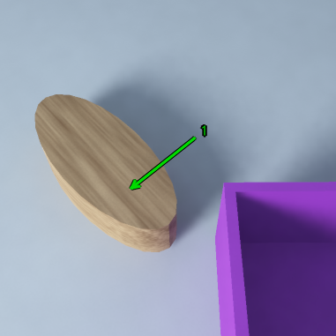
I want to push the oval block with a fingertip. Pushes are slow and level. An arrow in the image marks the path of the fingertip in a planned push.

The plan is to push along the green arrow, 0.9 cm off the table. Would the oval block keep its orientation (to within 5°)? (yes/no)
no
